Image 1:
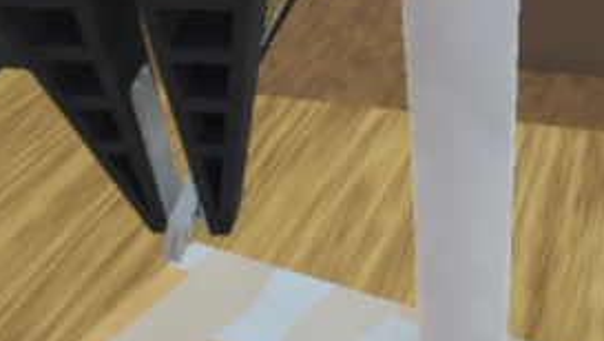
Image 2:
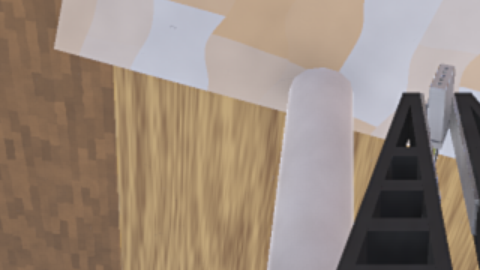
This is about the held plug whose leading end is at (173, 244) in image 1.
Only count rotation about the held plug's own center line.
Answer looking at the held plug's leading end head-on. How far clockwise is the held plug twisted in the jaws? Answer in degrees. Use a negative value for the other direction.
20

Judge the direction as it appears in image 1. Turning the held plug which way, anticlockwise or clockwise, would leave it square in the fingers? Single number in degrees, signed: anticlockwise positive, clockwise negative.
20

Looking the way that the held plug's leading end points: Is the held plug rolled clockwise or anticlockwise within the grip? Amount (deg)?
20° anticlockwise
